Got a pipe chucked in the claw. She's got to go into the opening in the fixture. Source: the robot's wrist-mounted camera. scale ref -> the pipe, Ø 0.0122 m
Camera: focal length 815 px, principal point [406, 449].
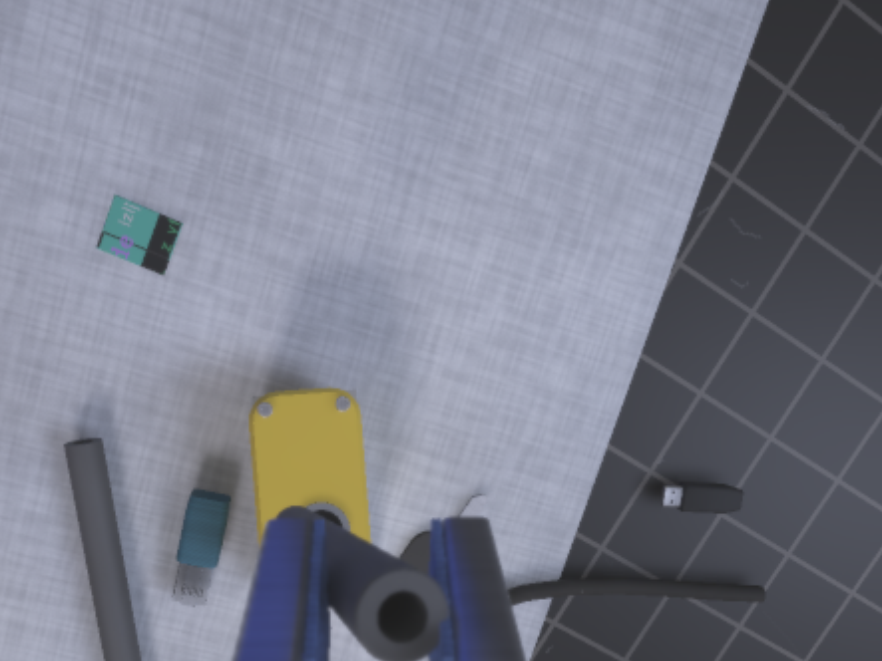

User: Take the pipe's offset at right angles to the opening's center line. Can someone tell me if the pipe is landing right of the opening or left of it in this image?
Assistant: It's landing left of it.
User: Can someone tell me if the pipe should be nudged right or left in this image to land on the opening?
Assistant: It should be nudged right.
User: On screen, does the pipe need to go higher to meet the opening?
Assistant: No
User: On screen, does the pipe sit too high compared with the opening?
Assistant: Yes
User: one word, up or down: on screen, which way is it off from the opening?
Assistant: up
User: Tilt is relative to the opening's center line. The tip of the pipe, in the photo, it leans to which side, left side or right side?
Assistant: left
